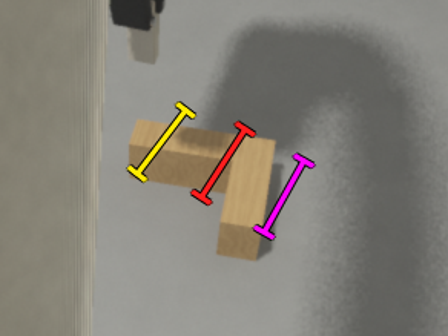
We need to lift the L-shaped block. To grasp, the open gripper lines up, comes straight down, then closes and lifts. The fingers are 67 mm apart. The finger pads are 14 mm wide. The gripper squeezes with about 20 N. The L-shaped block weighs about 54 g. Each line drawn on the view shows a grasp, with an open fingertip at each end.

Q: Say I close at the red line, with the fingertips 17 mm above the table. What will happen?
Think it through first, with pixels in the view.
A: Open fingertips: [201, 197] and [245, 129]
Way in: clear.
The fingers overlap it by 12 mm from their tips.
Width at the pads: 26 mm
Once gripped, the pads press on it about 10° from head-on.
Weight: about 54 g
Center of mass: [216, 177], 15 mm horizontally from the middle of where it's gripped
The pads can hold that.
Answer: It's held firmly, and lifts cleanly.
